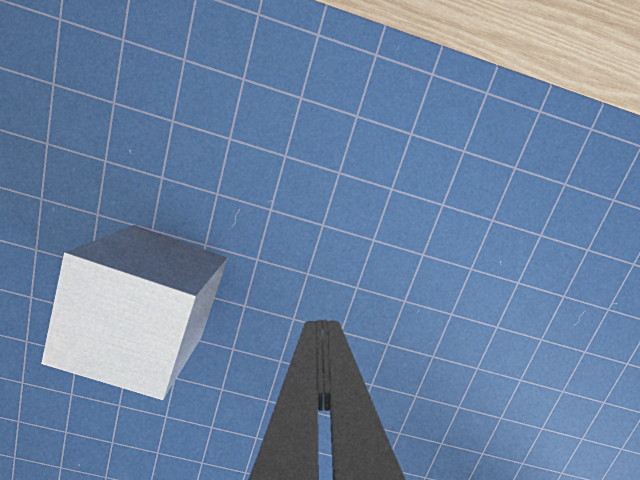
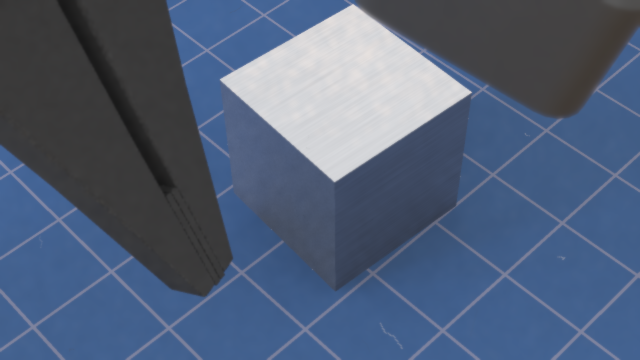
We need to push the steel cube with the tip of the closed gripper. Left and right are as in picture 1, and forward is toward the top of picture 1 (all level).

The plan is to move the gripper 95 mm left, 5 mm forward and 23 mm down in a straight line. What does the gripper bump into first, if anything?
The steel cube
